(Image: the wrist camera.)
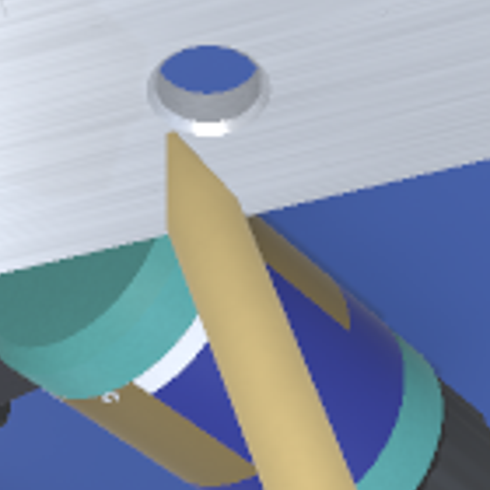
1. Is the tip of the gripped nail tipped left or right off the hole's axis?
Left

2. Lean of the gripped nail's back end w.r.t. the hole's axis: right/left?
Right

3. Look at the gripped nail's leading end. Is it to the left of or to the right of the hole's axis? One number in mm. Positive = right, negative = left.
-2.4

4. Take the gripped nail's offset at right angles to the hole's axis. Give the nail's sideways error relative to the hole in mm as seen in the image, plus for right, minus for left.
-2.4 mm

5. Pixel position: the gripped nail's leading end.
[171, 135]

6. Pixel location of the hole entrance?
[208, 91]

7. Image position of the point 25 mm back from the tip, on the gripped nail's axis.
[294, 449]

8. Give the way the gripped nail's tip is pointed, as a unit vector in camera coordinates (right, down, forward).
[-0.32, -0.78, 0.54]

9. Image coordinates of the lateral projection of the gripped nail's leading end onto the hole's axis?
[210, 132]

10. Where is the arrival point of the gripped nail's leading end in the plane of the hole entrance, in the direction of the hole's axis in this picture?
[170, 93]

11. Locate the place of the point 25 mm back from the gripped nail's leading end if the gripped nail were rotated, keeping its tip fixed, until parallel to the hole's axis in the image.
[176, 467]

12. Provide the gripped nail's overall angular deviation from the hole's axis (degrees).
15.0°

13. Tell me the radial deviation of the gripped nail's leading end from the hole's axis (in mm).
2.4 mm
